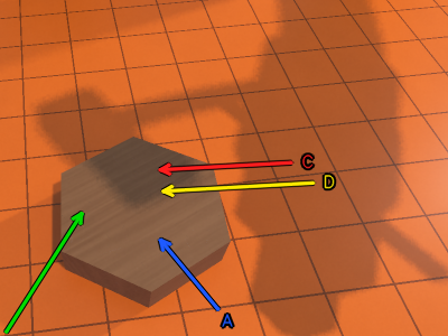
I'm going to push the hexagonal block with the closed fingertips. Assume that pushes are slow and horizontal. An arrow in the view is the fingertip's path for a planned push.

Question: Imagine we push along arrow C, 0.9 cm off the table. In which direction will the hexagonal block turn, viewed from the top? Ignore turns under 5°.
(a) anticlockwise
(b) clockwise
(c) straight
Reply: a
